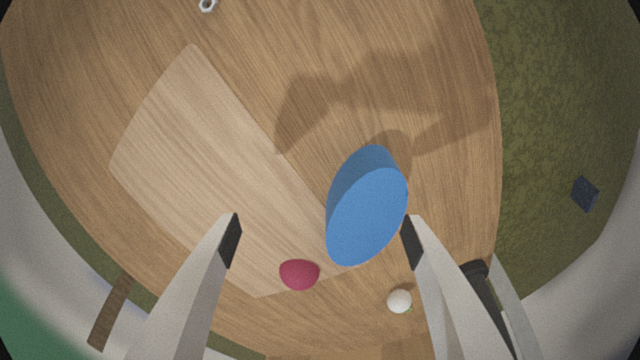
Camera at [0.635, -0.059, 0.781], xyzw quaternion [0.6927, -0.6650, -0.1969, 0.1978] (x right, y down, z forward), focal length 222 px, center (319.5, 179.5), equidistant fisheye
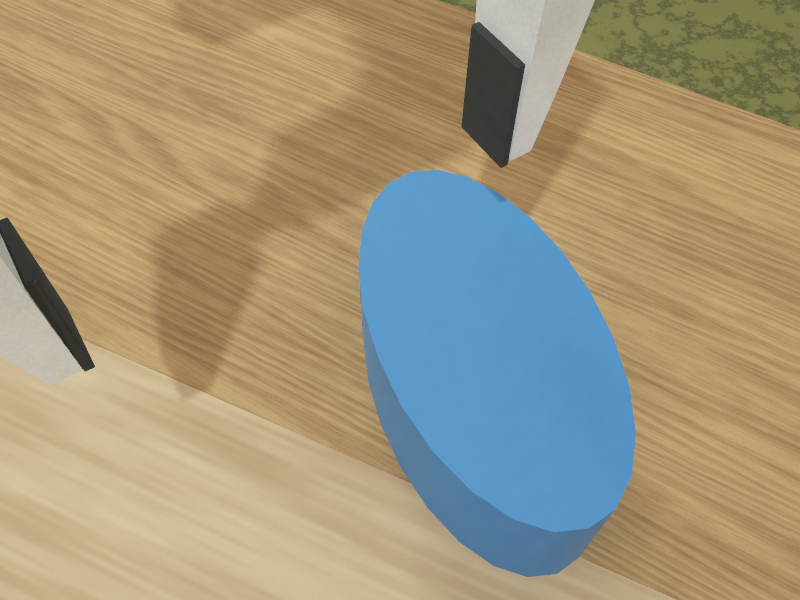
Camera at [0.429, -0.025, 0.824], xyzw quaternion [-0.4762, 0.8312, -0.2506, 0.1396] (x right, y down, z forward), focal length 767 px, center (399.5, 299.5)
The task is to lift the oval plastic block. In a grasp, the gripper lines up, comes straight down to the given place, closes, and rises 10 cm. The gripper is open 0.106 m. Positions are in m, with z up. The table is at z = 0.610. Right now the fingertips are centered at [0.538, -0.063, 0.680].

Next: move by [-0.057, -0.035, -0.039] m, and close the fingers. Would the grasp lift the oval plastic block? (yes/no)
yes

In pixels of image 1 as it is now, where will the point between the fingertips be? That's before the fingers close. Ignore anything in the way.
[356, 240]
